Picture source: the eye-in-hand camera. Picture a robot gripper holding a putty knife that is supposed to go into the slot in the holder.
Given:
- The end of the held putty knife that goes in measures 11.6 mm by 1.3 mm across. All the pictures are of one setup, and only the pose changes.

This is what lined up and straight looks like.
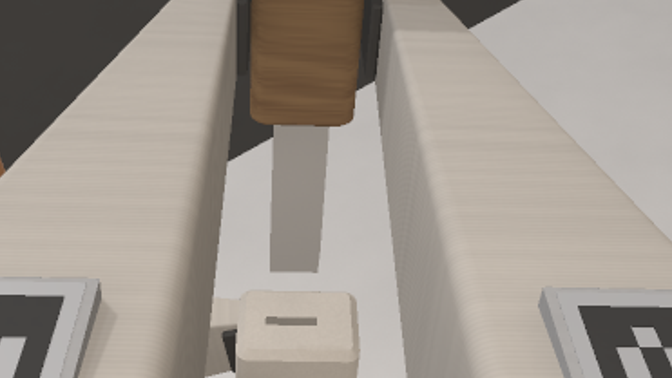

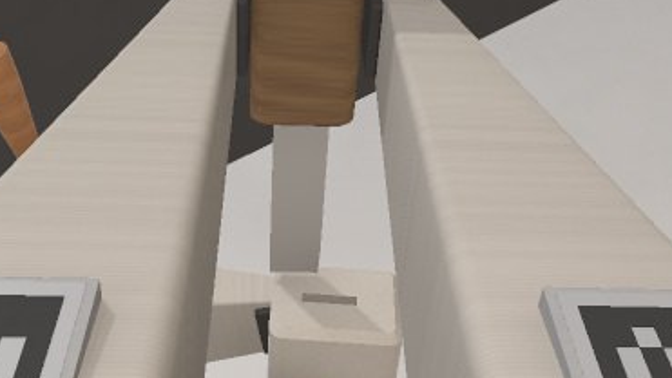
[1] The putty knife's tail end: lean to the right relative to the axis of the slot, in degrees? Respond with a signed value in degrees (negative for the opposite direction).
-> 0.0

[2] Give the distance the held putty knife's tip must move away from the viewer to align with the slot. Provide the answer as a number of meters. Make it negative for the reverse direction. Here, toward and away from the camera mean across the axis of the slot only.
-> -0.0064

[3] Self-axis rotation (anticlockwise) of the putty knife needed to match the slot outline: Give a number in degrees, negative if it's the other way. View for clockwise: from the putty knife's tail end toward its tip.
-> -3.5
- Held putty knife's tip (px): (293,271)
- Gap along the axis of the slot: 0.0010 m

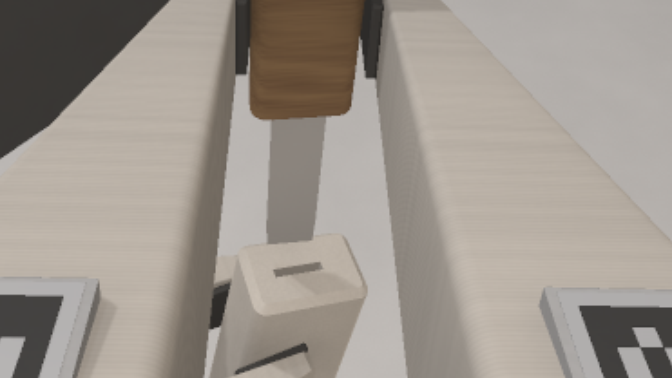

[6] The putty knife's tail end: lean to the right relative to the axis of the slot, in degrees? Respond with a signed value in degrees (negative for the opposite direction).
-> -6.9

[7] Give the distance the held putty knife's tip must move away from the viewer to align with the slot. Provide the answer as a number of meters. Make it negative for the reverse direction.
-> -0.0018

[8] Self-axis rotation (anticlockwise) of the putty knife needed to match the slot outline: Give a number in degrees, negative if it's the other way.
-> 10.3
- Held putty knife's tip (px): (289,241)
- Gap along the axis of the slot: 0.0066 m

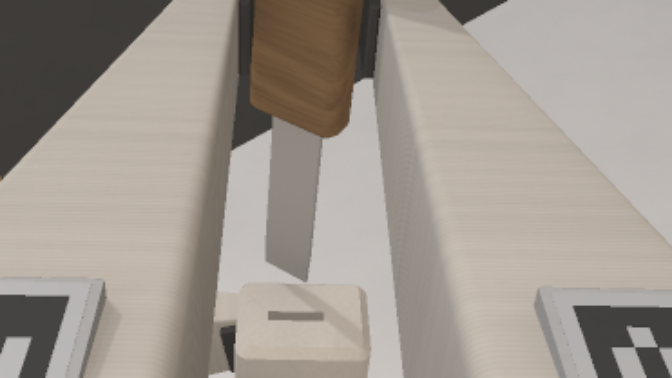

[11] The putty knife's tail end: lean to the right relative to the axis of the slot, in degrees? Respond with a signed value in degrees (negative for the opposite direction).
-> 1.2

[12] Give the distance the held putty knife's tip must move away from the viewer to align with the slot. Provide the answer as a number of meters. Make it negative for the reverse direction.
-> -0.0103

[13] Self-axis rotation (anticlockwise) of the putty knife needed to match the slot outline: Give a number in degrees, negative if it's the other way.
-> 31.5
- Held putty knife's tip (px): (286,271)
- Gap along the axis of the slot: 0.0026 m

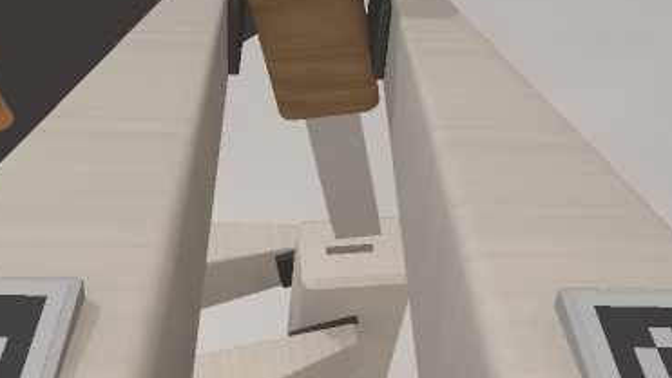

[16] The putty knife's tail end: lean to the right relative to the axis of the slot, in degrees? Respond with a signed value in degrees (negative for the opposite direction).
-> -13.5

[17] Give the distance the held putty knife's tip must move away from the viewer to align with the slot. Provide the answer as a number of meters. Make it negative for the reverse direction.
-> 0.0061

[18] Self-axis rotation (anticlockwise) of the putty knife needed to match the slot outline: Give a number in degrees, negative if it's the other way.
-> 6.2
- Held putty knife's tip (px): (358,236)
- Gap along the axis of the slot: 0.0159 m

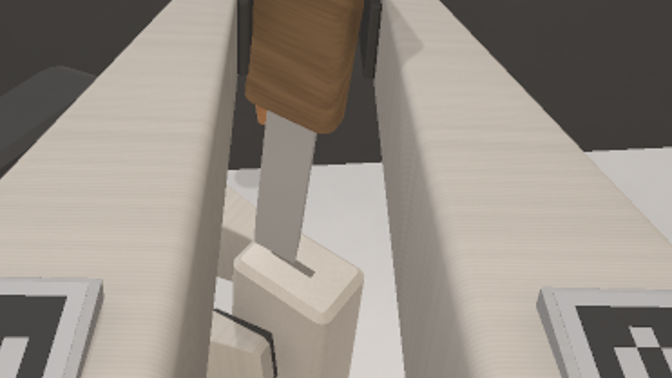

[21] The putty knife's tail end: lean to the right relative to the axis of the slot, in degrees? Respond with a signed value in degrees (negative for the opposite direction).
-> 2.3

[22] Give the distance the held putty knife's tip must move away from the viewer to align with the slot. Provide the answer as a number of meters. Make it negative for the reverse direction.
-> 0.0065

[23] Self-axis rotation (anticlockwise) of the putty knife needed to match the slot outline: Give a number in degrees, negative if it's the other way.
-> -7.2
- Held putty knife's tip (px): (274,251)
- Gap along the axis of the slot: 0.0111 m

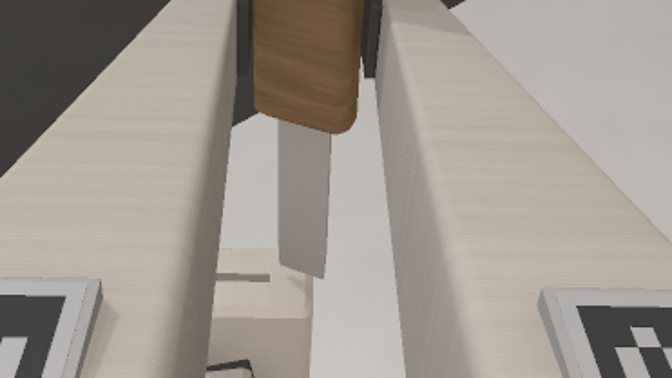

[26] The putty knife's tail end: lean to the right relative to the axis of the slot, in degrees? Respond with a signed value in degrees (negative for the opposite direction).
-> -0.9

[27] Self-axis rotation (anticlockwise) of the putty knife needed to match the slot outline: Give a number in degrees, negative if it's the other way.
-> 23.0
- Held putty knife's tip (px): (301,271)
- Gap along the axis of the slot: 0.0024 m

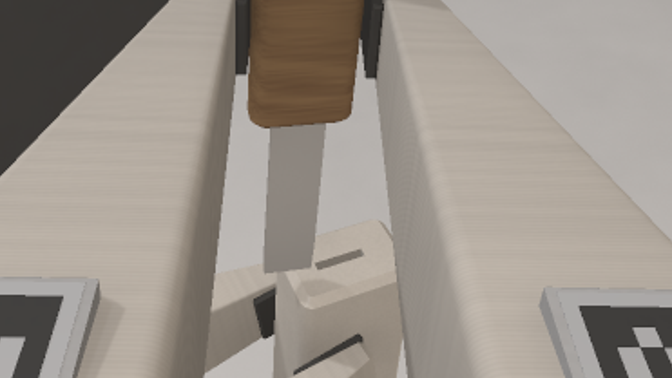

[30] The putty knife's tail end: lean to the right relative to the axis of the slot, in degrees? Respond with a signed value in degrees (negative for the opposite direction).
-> 1.2

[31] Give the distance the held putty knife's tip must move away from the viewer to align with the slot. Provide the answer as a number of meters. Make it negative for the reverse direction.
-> 0.0069

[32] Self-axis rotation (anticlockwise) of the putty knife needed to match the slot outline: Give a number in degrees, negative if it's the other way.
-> 11.7
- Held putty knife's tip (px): (287,269)
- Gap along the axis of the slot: 0.0030 m
